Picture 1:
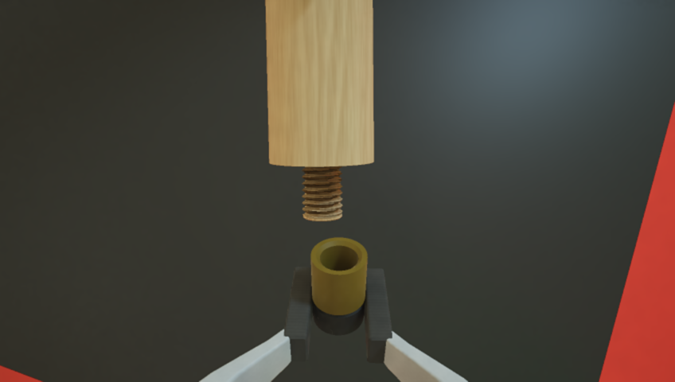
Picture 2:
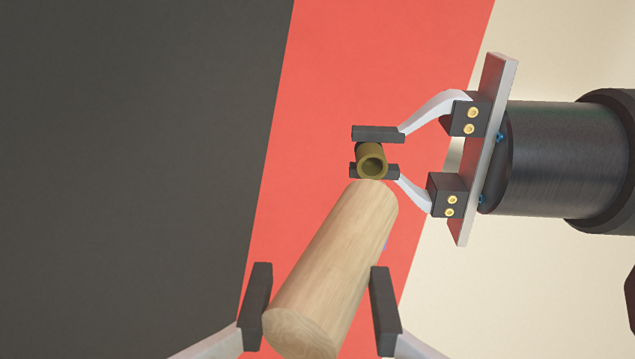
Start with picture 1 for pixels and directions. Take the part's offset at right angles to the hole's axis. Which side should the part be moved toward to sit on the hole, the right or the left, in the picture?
right
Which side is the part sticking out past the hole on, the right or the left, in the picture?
left
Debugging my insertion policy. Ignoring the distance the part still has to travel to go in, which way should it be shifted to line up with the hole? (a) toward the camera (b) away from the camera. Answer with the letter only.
b
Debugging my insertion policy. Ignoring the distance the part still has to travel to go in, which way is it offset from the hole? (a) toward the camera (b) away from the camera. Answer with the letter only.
a
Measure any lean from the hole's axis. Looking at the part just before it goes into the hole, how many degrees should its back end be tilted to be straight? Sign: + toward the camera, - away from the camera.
+21°
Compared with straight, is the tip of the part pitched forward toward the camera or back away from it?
The tip is pitched forward toward the camera.
